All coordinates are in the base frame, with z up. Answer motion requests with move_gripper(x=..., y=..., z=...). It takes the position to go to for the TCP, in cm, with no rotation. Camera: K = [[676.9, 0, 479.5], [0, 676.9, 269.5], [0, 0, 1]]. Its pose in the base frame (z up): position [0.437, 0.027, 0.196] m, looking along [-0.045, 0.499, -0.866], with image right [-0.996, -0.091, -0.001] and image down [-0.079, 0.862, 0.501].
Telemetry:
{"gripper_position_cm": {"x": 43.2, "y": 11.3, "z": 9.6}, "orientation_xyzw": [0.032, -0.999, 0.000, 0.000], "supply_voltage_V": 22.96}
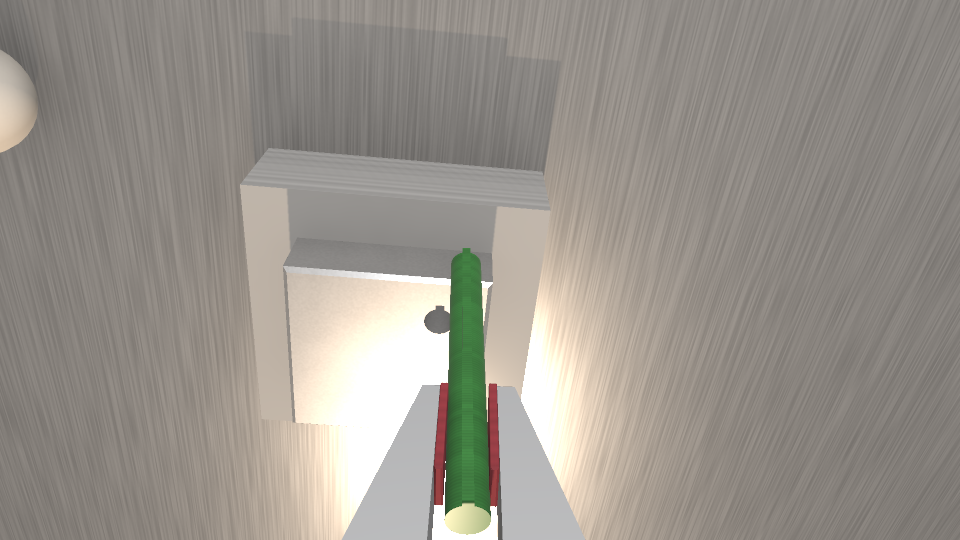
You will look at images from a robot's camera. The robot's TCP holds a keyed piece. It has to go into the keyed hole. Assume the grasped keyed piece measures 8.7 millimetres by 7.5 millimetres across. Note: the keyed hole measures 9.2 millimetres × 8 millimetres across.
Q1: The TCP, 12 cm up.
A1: move_gripper(x=43.2, y=11.3, z=21.6)
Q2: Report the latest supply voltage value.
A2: 22.96 V
